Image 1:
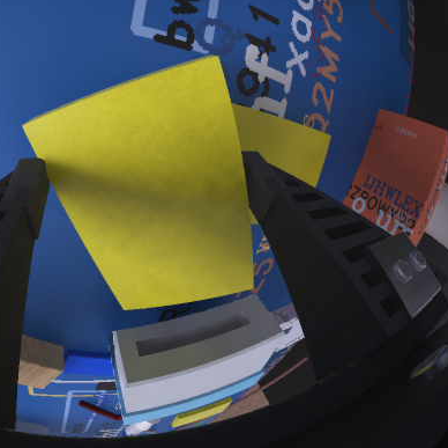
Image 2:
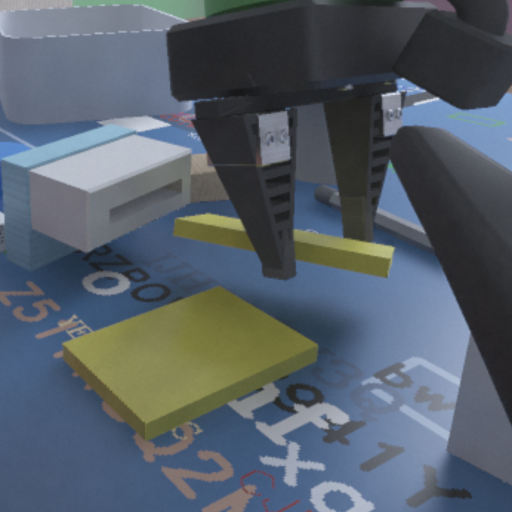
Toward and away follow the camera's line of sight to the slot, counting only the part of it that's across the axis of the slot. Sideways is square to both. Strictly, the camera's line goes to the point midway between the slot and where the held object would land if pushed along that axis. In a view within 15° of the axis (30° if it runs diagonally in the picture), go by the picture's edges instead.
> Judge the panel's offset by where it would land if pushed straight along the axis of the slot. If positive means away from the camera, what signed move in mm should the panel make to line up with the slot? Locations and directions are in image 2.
-6.8 mm
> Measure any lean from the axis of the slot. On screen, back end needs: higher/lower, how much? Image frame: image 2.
Lower, 8°
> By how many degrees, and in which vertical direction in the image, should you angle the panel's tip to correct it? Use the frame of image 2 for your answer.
8° up
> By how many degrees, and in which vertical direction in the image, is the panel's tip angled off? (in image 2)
8° down
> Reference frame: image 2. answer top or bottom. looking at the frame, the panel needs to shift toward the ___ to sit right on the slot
top
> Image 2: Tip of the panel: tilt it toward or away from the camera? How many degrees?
Away, 16°
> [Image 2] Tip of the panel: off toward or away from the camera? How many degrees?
Toward, 16°
